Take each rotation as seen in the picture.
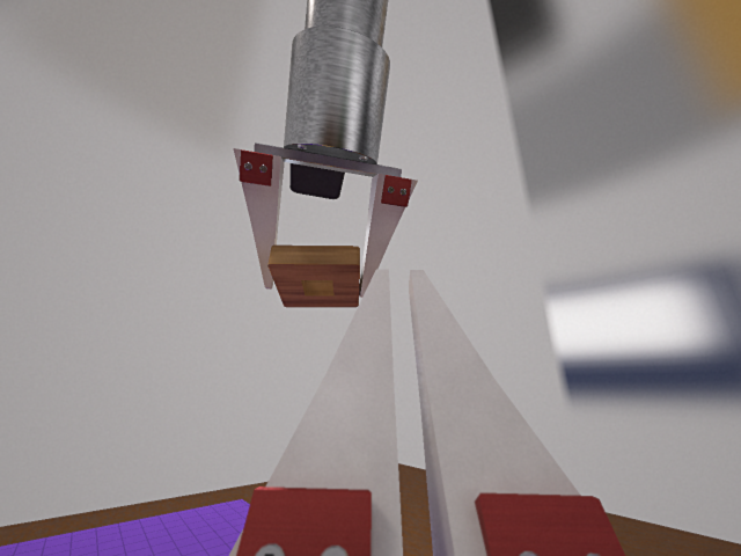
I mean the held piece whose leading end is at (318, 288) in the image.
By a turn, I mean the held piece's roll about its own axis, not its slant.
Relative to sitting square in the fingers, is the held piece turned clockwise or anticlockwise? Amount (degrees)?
10° anticlockwise
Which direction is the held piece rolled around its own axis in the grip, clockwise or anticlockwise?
Anticlockwise
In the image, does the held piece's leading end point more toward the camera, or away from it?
Toward
